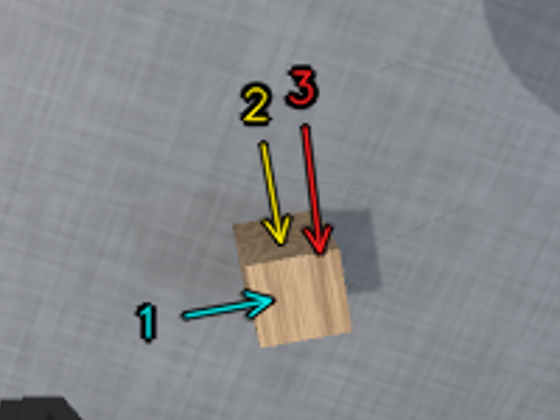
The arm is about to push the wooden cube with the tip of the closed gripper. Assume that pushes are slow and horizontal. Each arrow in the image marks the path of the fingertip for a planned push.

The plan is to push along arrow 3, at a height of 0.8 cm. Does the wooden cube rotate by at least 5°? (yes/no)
yes

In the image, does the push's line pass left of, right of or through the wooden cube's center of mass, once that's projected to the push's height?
Right of it

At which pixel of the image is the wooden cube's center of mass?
[290, 276]

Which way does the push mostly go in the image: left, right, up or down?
down
